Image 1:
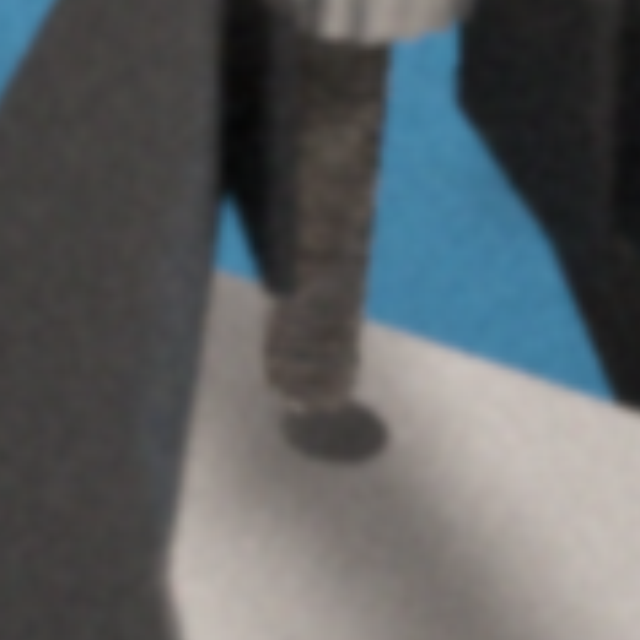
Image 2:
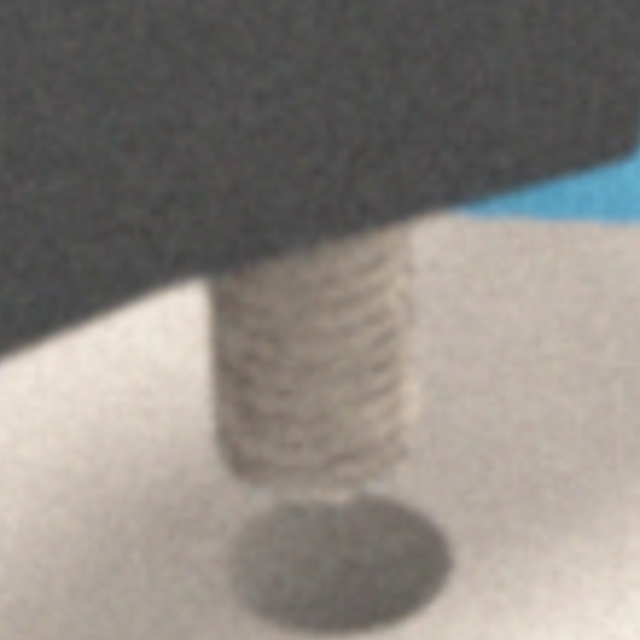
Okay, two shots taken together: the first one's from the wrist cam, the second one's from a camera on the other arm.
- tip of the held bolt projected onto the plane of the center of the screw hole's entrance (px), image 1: (306, 427)
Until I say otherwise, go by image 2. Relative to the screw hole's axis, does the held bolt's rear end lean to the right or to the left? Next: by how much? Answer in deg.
0°
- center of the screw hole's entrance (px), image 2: (338, 562)
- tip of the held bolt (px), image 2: (316, 439)
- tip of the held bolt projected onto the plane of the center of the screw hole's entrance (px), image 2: (319, 527)
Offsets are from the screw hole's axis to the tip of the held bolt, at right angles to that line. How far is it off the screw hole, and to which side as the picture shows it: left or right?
0.7 mm to the left
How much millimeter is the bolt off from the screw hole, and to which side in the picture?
0.7 mm to the left
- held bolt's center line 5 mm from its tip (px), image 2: (311, 341)
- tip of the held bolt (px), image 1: (308, 382)
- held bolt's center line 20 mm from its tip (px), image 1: (329, 175)
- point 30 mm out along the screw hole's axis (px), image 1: (350, 111)
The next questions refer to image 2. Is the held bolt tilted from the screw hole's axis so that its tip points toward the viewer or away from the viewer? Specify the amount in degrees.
away, 3°
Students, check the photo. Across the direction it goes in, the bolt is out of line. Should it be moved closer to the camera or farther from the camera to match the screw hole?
Closer
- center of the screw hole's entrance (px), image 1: (334, 429)
